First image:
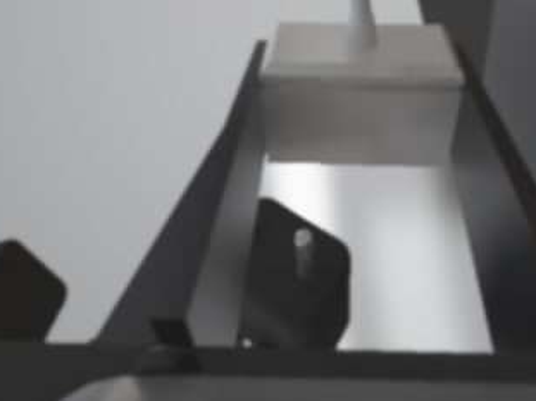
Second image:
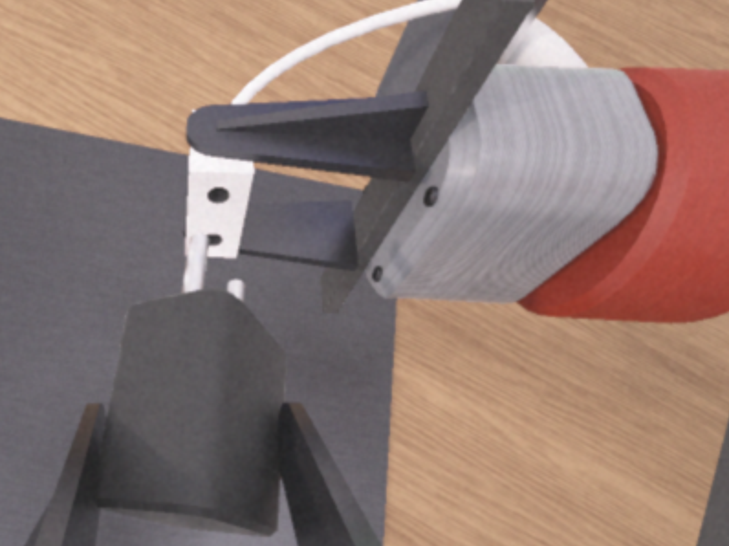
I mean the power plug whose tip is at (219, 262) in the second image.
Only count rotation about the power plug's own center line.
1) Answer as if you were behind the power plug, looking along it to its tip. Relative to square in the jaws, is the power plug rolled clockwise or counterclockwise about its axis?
counterclockwise
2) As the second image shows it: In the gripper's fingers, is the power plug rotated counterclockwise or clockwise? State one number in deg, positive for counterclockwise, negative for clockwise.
32.0
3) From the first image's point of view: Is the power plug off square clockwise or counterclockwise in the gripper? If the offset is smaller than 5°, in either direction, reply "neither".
clockwise
